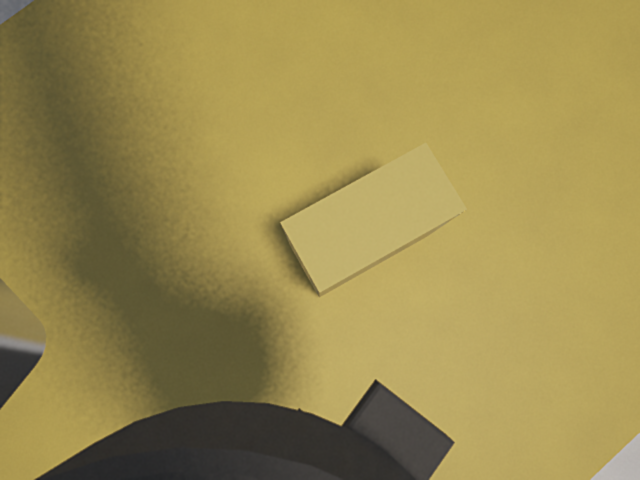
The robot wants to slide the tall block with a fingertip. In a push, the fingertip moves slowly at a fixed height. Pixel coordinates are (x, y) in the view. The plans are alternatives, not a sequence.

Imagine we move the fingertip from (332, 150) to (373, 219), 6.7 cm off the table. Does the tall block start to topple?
Yes

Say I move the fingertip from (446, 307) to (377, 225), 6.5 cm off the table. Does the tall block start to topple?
Yes.

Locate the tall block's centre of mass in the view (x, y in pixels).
(365, 230)

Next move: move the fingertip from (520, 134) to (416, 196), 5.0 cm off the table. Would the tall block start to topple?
No

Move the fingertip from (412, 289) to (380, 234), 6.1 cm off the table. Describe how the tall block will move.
It starts to tip over.

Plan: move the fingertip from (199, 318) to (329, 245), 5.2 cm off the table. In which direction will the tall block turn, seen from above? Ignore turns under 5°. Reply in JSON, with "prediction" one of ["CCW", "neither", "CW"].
{"prediction": "neither"}

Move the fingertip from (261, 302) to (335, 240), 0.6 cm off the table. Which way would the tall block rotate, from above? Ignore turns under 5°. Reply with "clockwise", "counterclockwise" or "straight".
clockwise

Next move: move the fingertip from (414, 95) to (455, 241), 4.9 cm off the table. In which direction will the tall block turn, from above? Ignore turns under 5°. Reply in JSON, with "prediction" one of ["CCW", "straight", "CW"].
{"prediction": "CW"}
